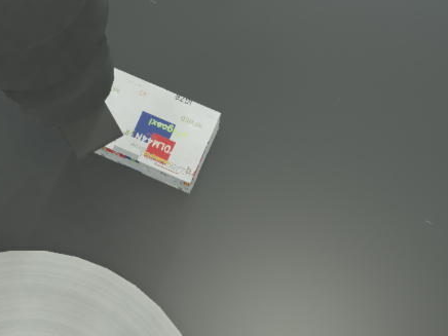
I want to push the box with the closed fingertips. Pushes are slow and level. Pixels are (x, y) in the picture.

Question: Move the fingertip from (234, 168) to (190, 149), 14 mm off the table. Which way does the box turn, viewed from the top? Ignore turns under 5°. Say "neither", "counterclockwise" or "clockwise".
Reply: neither
